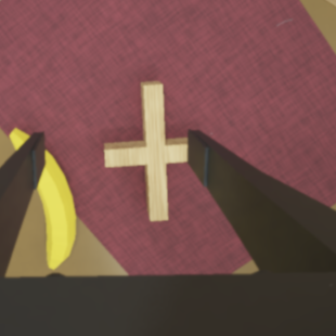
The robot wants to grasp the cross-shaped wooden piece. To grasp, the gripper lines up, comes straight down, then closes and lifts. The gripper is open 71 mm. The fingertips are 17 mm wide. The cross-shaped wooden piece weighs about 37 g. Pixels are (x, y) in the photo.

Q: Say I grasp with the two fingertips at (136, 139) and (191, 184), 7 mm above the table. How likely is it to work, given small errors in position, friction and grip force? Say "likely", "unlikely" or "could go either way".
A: could go either way
